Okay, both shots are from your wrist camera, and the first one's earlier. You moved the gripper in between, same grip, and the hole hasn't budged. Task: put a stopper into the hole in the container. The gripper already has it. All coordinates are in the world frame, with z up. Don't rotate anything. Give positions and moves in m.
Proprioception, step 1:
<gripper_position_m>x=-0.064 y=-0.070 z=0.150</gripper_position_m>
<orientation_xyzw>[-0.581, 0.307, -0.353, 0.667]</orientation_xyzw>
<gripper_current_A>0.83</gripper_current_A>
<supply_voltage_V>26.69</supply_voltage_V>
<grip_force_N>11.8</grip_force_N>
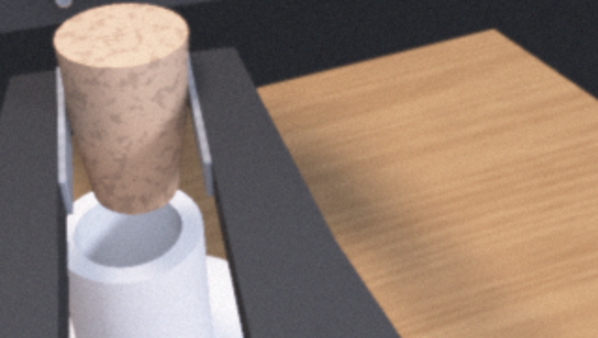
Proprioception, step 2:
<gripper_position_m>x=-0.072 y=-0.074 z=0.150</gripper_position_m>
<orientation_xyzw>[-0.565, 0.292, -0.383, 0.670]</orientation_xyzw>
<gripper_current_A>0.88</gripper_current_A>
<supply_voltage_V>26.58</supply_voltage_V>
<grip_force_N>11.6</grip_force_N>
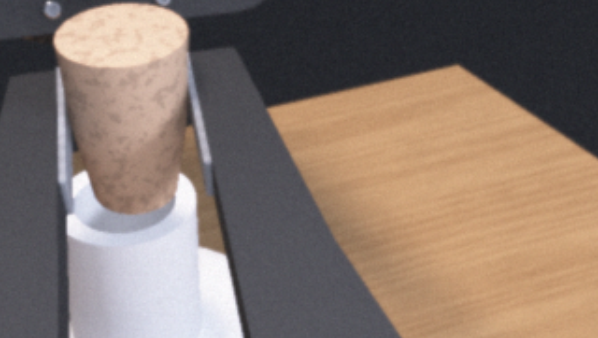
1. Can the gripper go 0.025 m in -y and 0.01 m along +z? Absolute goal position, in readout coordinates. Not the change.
x=-0.072 y=-0.099 z=0.160
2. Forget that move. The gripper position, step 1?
x=-0.064 y=-0.070 z=0.150
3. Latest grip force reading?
11.6 N
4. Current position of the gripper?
x=-0.072 y=-0.074 z=0.150
